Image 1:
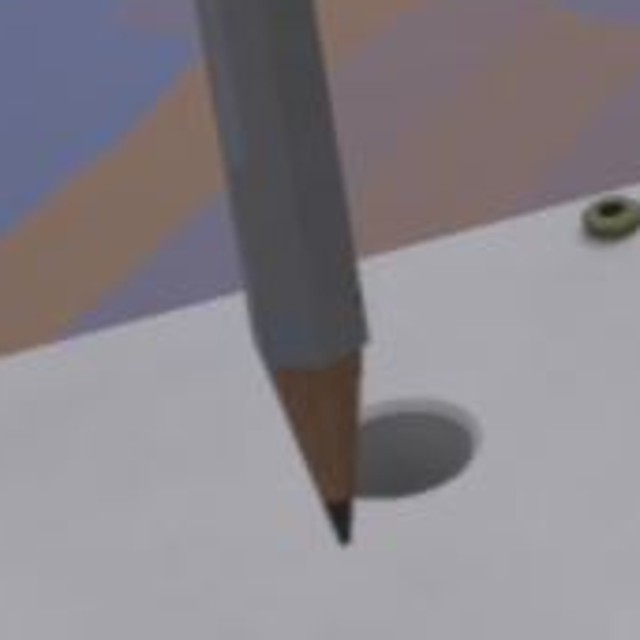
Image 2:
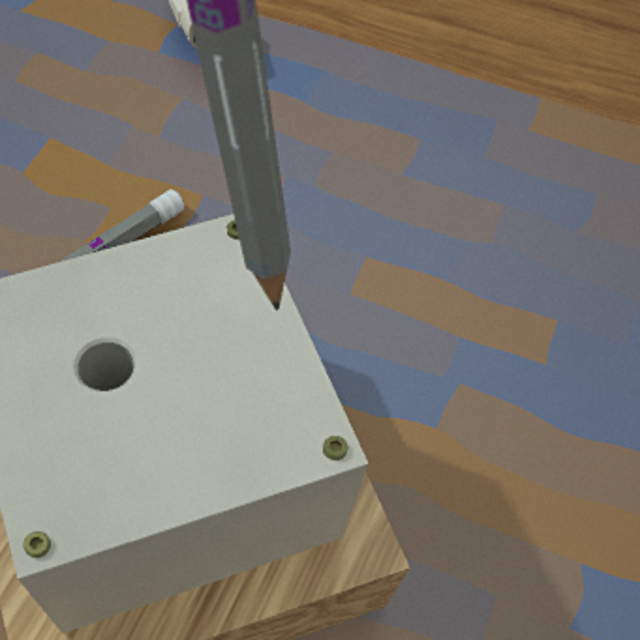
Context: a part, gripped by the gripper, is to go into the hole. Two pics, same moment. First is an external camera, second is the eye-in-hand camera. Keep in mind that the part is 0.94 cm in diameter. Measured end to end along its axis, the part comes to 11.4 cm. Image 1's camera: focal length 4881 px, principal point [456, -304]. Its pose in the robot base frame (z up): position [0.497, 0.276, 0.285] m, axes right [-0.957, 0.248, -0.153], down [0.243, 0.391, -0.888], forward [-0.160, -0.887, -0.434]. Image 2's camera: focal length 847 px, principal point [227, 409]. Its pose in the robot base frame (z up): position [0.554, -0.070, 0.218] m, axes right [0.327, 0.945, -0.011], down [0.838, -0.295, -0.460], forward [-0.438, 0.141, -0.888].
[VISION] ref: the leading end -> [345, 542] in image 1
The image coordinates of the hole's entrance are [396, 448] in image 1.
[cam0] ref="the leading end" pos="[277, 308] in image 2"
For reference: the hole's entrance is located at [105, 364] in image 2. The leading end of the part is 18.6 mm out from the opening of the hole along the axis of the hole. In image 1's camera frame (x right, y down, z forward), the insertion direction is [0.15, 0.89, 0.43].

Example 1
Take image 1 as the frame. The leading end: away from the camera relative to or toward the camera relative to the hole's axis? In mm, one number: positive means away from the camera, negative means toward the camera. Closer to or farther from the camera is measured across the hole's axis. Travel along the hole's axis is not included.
-38.4
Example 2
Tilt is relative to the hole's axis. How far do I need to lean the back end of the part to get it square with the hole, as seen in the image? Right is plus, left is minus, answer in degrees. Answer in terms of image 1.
-2°
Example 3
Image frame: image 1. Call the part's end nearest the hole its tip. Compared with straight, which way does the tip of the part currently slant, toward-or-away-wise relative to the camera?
Toward the camera
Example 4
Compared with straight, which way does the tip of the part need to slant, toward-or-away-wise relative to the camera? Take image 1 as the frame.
Away from the camera
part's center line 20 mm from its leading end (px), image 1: [305, 303]
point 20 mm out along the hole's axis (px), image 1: [358, 249]
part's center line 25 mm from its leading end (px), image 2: [263, 233]
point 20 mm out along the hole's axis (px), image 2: [92, 315]
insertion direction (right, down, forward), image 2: [0.01, 0.46, 0.89]
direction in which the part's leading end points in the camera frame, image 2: [0.15, 0.45, 0.88]
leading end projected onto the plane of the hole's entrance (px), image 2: [273, 353]
